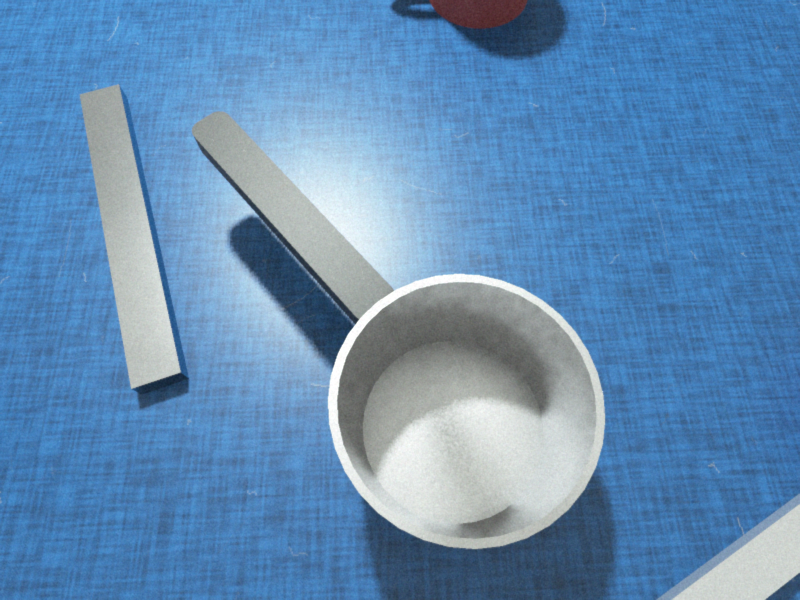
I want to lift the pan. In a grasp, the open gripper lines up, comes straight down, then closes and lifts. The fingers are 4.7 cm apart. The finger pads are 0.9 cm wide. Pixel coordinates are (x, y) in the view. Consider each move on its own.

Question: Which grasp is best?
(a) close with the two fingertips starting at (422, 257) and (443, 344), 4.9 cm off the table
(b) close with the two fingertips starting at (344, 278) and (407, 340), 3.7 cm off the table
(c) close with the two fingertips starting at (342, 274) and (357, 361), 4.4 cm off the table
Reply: (a)

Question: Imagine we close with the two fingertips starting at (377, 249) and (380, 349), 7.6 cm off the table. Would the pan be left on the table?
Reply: Yes

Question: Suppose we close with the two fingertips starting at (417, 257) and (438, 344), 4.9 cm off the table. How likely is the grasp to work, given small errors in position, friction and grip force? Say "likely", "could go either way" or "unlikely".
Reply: likely

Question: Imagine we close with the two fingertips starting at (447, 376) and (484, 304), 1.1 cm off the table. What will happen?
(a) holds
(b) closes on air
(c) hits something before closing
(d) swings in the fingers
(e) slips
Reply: d

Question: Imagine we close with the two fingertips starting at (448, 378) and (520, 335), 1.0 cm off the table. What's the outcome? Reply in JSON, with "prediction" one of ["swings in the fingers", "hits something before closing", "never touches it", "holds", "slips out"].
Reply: {"prediction": "swings in the fingers"}

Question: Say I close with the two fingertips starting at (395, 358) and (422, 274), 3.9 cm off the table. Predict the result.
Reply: It swings in the fingers, since they grip too far from its center of mass.
